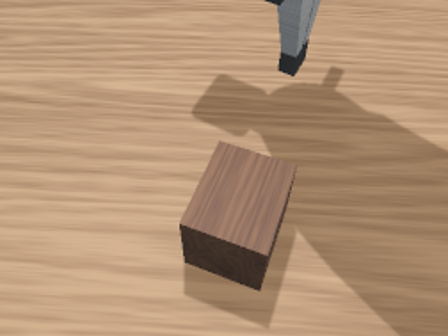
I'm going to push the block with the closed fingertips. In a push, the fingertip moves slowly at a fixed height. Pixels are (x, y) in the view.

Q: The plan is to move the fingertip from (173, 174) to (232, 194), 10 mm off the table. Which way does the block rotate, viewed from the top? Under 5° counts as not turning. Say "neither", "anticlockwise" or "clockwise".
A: clockwise
